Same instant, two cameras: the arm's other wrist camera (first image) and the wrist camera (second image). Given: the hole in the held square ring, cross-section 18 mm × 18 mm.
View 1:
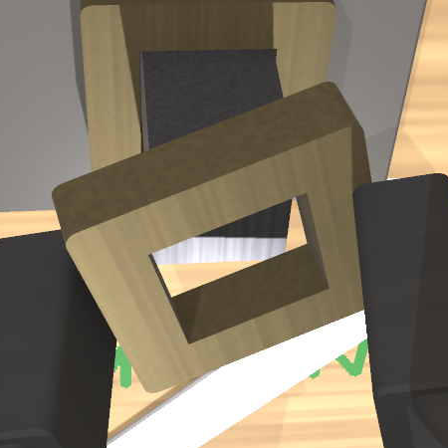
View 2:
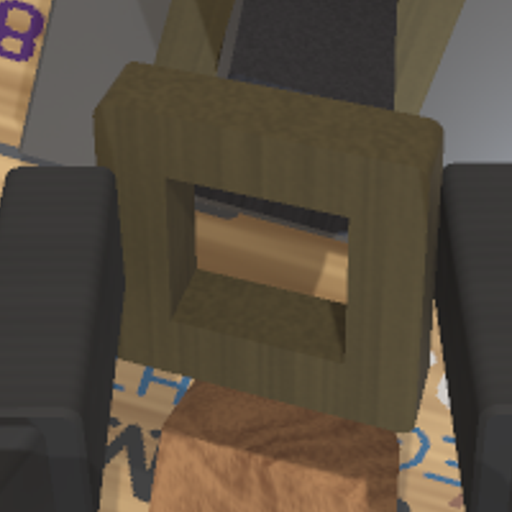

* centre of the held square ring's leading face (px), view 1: [224, 225]
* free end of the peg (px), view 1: [221, 216]
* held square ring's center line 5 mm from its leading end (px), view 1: [237, 256]
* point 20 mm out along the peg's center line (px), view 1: [238, 348]
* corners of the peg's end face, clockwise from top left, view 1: [150, 167], [297, 162], [284, 259], [151, 265]
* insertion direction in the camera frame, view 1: [-0.11, -0.74, 0.66]
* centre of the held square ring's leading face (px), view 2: [278, 219]
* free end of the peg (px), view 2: [289, 156]
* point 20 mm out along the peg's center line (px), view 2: [270, 311]
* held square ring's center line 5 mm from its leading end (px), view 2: [263, 253]
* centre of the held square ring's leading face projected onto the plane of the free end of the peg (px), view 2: [283, 183]
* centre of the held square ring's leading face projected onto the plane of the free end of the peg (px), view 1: [220, 194]
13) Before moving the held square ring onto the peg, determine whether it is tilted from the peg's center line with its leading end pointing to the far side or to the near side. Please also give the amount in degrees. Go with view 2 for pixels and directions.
far side, 2 degrees
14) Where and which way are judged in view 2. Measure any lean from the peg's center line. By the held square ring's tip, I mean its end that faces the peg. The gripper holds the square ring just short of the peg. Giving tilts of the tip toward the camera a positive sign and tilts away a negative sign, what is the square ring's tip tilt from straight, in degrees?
-2°
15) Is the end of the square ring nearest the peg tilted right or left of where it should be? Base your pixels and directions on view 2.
right
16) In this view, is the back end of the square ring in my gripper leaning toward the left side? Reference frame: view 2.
Yes
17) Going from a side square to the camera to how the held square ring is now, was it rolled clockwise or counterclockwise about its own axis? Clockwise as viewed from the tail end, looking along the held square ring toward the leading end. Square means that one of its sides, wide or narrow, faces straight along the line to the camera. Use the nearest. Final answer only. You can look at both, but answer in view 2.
counterclockwise
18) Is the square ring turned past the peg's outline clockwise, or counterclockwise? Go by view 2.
counterclockwise
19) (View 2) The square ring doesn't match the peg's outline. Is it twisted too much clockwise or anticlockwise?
anticlockwise
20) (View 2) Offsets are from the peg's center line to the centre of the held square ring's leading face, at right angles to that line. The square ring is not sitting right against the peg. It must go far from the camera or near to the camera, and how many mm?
Near to the camera, by 3.7 mm.
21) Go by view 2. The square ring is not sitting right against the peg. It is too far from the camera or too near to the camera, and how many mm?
Too far from the camera, by 3.7 mm.
